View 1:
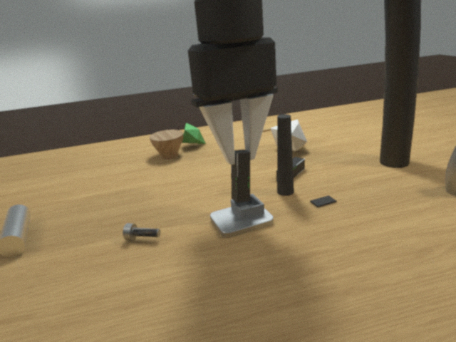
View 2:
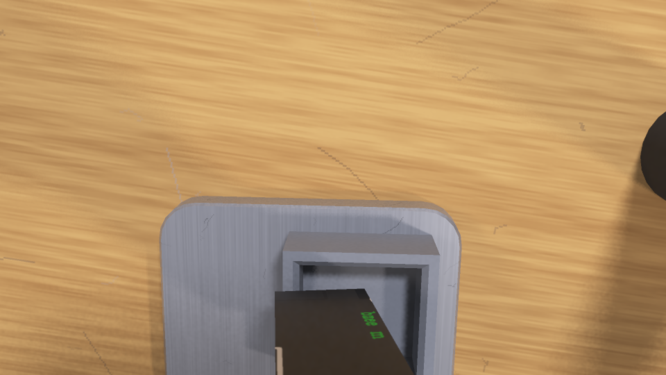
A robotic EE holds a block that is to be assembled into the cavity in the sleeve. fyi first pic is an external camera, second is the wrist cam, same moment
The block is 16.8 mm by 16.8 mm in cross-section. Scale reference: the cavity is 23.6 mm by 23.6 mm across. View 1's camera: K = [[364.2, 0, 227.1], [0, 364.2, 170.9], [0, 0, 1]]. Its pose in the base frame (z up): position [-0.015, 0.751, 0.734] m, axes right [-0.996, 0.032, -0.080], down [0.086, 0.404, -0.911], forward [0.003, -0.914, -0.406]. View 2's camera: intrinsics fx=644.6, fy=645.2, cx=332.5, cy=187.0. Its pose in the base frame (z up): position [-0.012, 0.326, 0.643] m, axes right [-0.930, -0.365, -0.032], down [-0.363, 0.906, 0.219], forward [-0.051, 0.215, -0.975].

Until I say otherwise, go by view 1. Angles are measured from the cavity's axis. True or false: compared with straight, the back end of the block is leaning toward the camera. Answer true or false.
false

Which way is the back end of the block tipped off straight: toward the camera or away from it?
The back end is tipped away from the camera.
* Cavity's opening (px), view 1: (246, 201)
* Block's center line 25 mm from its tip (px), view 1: (240, 179)

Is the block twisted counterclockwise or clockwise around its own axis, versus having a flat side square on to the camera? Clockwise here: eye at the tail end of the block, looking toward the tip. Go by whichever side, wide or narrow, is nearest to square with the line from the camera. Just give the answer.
Counterclockwise

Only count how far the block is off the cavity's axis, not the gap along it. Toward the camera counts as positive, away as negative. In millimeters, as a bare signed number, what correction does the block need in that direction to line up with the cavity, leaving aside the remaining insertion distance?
-2.5

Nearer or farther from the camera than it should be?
nearer
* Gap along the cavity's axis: 4.2 mm

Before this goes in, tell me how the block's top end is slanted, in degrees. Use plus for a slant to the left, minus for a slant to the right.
-3°

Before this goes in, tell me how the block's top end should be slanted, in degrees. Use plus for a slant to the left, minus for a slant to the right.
+3°
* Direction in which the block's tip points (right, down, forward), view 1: [0.02, 0.97, 0.25]

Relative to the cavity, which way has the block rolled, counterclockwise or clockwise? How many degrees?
1° counterclockwise
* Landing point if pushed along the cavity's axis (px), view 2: (321, 323)
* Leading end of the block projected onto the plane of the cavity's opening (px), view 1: (241, 203)
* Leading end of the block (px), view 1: (240, 200)
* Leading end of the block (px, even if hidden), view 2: (320, 333)
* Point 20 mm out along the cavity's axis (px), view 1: (245, 186)
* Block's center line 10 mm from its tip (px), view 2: (324, 351)
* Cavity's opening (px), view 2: (359, 326)

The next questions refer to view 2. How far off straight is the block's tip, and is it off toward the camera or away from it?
8°, away from the camera
